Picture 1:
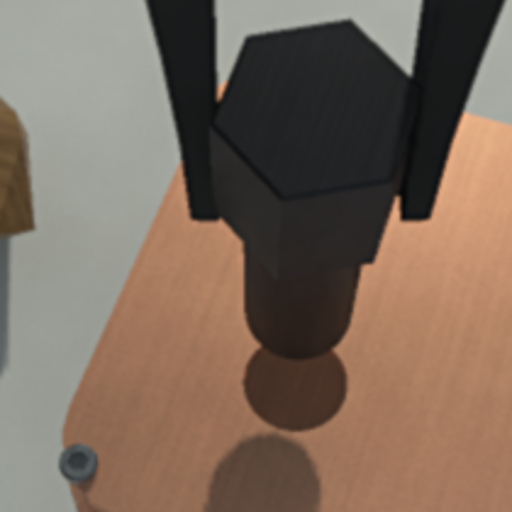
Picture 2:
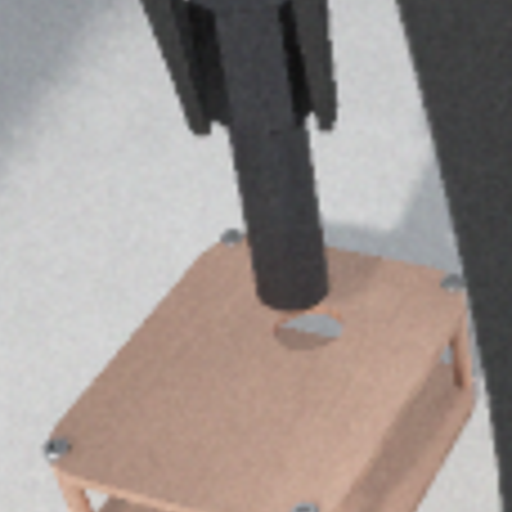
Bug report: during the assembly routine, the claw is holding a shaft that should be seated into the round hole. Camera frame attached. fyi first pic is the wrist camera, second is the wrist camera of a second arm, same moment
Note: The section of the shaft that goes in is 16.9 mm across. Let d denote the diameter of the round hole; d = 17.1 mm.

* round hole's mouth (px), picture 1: [295, 382]
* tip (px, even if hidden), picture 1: [297, 312]
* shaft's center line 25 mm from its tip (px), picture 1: [303, 254]
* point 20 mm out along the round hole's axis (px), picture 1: [299, 329]
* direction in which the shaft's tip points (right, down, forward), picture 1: [0.00, 0.43, 0.90]
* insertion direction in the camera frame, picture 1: [0.00, 0.54, 0.84]
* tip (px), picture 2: [295, 298]
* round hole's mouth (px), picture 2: [308, 327]
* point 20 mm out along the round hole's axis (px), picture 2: [294, 259]
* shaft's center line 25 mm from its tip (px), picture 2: [279, 199]
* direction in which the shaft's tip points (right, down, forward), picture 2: [0.05, 0.77, 0.63]
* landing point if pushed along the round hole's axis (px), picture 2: [304, 343]
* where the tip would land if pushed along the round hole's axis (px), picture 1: [295, 348]
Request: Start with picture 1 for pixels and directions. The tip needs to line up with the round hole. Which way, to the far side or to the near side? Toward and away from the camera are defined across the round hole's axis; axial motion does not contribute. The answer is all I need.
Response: near side
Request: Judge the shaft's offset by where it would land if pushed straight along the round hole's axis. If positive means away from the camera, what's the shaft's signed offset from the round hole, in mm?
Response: +6.0 mm
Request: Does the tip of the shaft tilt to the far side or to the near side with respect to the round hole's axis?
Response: far side
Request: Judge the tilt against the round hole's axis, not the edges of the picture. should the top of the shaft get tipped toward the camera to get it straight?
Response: no
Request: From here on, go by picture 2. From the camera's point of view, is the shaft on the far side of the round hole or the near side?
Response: The near side
